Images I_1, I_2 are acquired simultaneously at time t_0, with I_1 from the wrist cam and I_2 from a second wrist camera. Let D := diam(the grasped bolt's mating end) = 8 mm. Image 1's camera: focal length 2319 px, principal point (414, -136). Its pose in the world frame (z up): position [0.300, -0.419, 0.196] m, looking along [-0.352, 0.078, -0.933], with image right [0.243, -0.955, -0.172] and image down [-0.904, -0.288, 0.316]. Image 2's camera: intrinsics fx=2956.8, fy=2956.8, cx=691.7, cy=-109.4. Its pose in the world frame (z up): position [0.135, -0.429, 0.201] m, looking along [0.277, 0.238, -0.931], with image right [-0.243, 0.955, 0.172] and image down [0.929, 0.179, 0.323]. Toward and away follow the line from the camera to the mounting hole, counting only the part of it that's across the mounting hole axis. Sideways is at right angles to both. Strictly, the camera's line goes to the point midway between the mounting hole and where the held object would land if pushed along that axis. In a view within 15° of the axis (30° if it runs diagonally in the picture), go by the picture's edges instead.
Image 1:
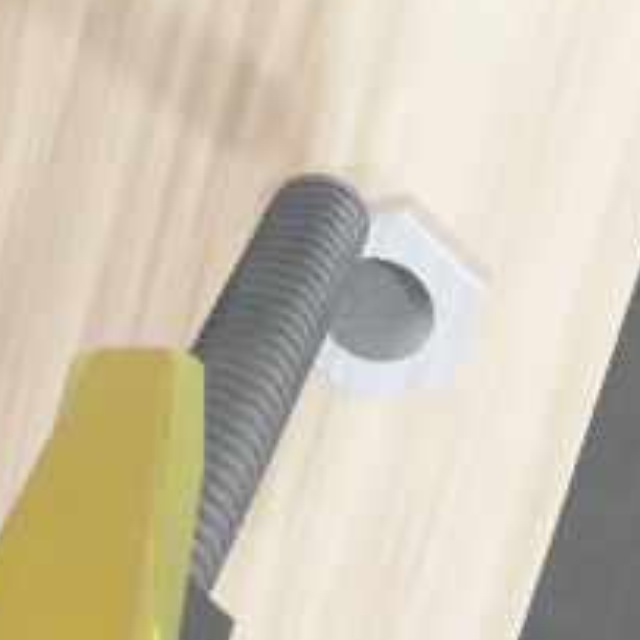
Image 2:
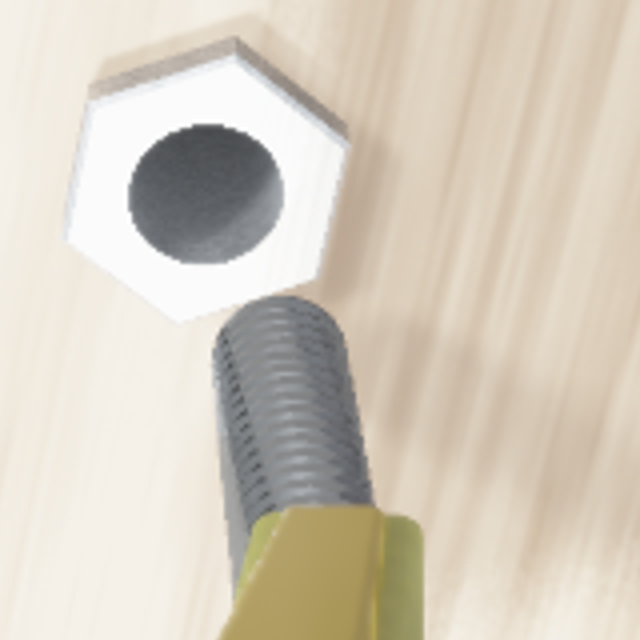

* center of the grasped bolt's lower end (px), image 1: (320, 217)
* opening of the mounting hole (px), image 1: (376, 310)
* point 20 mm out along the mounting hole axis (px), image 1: (321, 455)
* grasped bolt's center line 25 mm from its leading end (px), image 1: (231, 399)
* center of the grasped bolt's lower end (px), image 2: (278, 352)
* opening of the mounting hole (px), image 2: (206, 195)
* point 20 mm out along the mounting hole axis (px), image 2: (213, 356)
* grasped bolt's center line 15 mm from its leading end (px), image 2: (296, 479)
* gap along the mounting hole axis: 2.9 mm
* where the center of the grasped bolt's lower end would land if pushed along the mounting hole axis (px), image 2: (276, 330)
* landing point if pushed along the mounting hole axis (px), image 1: (328, 200)
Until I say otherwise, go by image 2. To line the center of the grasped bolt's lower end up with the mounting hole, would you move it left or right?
left
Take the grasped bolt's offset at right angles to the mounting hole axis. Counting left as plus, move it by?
3.5 mm
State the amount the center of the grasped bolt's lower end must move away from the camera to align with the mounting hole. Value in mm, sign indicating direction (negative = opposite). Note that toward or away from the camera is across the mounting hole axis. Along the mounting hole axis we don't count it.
-9.1
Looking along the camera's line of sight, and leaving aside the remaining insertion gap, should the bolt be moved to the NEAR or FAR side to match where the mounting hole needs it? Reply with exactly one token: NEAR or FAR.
NEAR
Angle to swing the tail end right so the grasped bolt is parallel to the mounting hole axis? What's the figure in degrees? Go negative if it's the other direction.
-1
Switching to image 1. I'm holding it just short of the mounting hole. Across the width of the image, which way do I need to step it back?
To the right.
